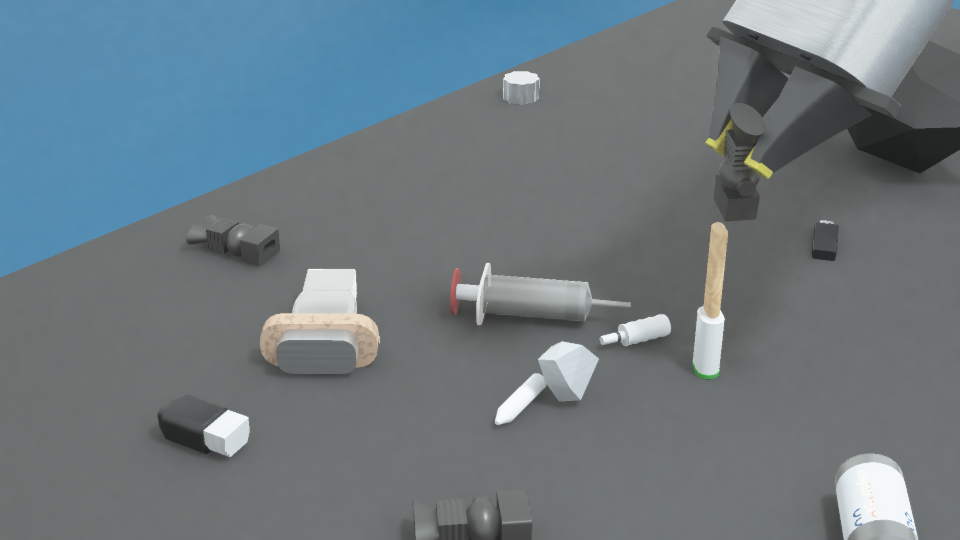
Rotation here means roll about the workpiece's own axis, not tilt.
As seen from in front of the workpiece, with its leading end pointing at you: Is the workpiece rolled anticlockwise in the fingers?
Yes
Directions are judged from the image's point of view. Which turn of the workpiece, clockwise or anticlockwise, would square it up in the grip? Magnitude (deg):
Anticlockwise, 22°
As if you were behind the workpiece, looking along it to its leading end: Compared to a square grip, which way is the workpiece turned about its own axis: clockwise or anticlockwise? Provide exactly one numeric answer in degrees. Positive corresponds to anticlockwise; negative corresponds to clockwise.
-22
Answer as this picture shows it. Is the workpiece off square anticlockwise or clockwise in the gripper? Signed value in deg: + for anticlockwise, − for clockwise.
-22
